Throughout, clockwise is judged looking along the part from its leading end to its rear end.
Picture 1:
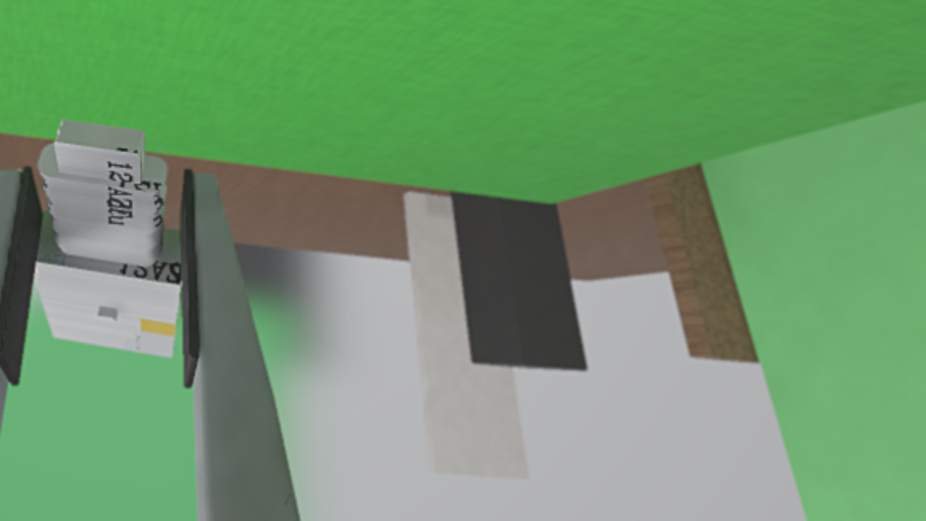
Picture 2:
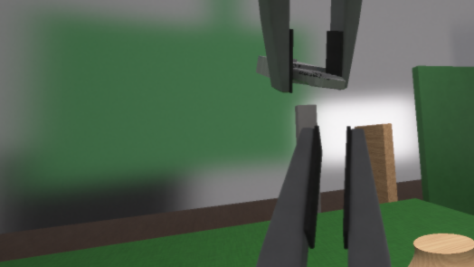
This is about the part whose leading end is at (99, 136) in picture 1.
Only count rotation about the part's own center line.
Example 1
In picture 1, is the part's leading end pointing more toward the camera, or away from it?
Toward

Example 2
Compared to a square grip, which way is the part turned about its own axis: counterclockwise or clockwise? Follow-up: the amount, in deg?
Clockwise, 8.8°

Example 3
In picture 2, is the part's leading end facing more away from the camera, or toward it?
Toward
